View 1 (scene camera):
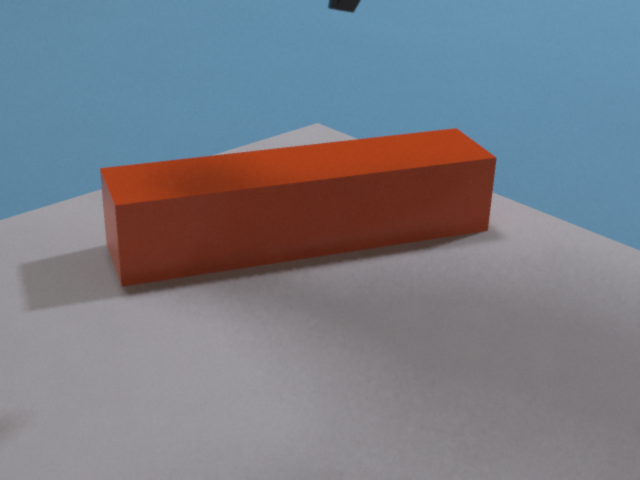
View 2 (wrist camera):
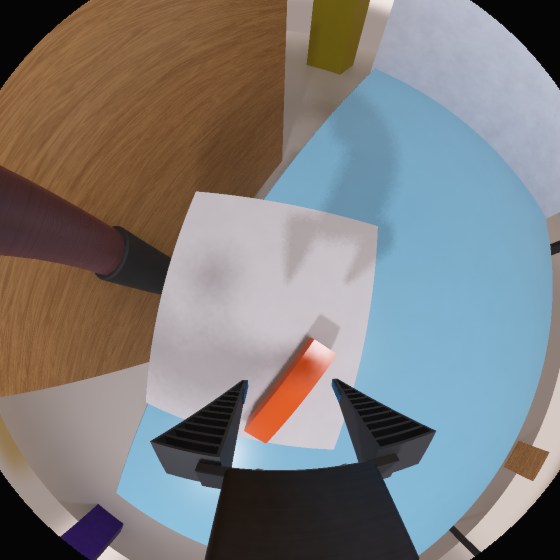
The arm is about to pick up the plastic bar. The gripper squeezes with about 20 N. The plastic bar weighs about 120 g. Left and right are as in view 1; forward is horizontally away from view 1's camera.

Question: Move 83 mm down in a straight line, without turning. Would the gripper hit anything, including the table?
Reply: Yes.
